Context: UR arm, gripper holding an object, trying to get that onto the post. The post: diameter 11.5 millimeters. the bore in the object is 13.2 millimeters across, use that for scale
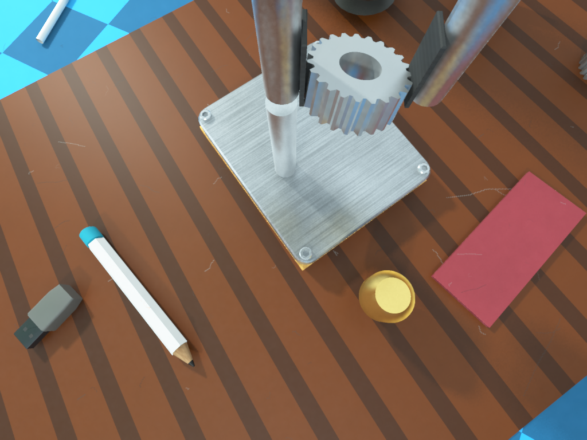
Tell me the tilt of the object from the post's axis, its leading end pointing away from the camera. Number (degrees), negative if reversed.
-17
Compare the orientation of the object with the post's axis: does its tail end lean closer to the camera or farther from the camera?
Farther
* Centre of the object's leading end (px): x=348, y=99
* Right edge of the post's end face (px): x=297, y=103
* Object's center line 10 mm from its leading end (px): x=358, y=73
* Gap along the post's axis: 6.3 mm
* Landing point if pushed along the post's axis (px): x=345, y=110
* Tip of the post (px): x=281, y=101
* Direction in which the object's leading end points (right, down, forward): [-0.12, 0.47, 0.87]
